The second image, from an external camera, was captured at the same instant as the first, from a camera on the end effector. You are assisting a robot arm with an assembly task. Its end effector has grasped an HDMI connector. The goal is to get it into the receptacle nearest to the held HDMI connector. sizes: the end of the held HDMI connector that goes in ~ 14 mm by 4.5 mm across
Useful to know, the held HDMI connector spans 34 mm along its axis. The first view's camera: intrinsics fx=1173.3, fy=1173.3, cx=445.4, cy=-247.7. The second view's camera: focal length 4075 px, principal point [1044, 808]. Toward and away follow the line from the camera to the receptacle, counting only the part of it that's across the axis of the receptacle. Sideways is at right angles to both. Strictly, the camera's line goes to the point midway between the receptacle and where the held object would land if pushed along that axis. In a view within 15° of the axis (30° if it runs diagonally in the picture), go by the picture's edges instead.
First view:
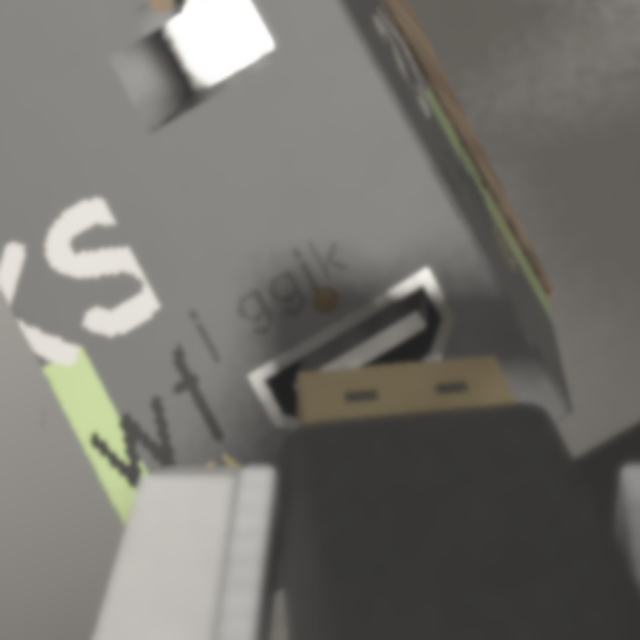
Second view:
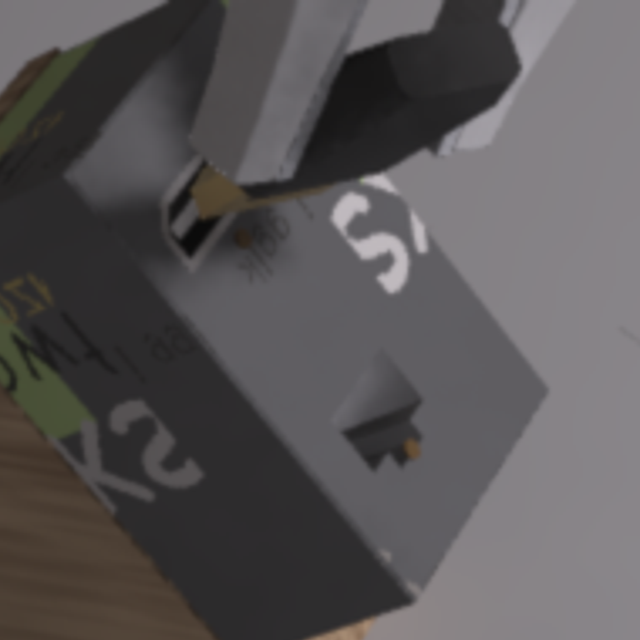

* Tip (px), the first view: [397, 394]
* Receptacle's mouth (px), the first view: [359, 360]
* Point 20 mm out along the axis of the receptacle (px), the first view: [335, 496]
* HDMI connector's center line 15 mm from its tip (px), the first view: [435, 521]
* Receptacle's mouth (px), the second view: [207, 196]
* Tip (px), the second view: [252, 184]
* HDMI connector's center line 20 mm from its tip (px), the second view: [369, 111]
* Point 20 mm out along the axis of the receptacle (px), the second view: [354, 131]
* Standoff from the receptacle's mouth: 0.9 cm
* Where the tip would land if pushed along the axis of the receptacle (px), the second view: [186, 212]
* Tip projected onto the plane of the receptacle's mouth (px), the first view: [401, 343]
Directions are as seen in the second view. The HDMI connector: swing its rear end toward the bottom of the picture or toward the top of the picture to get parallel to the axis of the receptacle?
Down
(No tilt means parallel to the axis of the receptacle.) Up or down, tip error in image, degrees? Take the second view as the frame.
Down 5°
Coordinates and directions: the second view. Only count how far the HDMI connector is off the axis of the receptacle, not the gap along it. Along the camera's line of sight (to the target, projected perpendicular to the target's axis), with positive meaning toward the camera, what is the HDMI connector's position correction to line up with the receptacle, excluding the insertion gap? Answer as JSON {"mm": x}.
{"mm": -4}
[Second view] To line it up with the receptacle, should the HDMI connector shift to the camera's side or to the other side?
the other side
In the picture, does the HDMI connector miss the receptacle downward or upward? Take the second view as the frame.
It misses downward in the picture.
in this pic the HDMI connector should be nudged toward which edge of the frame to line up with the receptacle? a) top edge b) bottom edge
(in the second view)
a
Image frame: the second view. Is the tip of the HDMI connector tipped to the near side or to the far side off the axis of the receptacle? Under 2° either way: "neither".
Far side
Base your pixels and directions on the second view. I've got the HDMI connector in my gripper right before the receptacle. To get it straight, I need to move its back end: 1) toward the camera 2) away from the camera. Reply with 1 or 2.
2
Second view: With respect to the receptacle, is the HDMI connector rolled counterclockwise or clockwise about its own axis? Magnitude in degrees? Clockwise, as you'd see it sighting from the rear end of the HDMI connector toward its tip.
30° clockwise
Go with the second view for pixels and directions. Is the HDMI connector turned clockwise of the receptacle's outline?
Yes.
